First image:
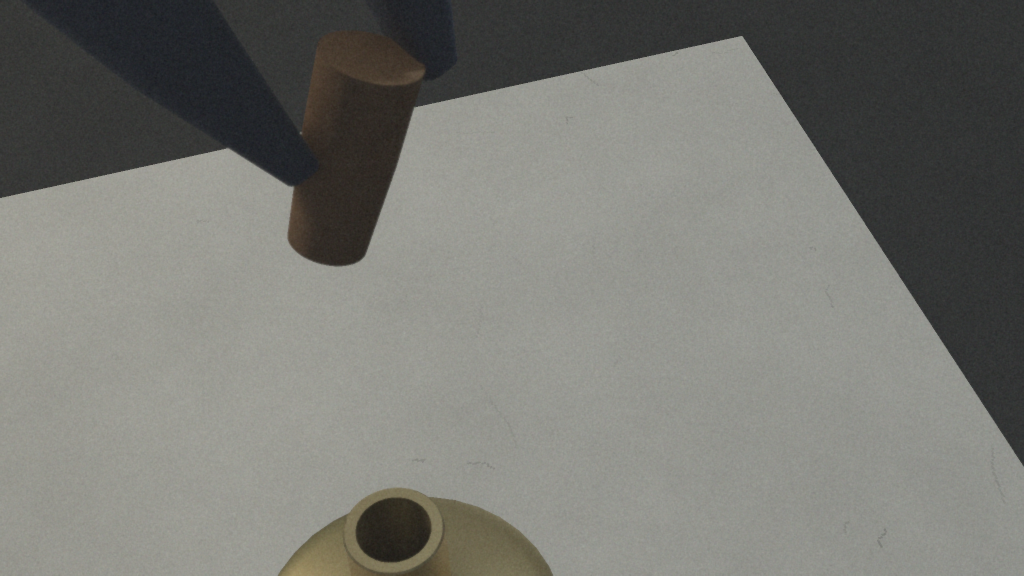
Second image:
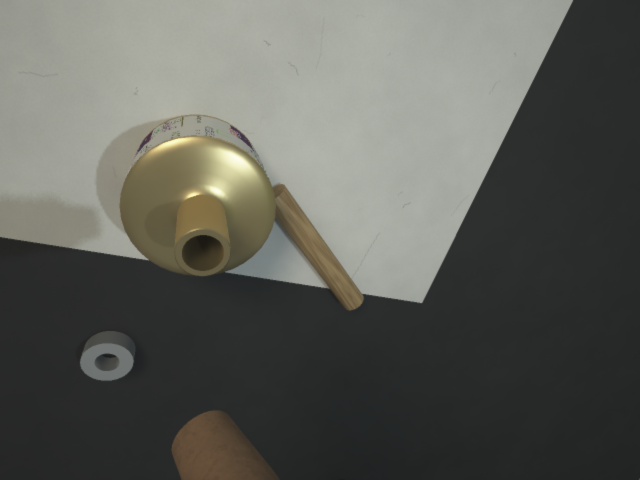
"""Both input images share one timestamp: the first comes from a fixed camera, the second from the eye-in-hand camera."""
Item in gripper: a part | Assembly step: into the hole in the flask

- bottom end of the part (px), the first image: [327, 242]
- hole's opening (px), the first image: [393, 529]
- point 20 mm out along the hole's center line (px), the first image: [382, 470]
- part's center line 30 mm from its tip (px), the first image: [368, 70]
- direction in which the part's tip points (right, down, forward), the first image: [-0.27, 0.79, 0.55]
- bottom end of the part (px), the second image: [202, 436]
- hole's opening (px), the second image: [203, 253]
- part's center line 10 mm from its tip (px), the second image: [224, 475]
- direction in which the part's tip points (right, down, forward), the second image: [-0.60, -0.37, 0.71]
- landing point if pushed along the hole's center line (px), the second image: [198, 248]
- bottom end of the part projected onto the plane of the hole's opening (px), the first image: [382, 525]
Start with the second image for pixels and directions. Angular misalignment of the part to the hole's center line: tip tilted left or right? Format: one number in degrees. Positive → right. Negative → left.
-22
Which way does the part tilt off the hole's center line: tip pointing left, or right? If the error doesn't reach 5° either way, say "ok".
left
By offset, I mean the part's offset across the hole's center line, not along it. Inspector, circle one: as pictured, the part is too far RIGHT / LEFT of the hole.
Left
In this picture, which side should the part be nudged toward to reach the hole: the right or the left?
It should be nudged toward the right.
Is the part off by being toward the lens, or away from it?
Toward the lens, 1.9 mm.
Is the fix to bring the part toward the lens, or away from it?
Away from the lens, 1.9 mm.
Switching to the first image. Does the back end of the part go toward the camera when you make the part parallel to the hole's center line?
yes
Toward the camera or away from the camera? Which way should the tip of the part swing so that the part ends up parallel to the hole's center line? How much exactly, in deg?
away, 9°
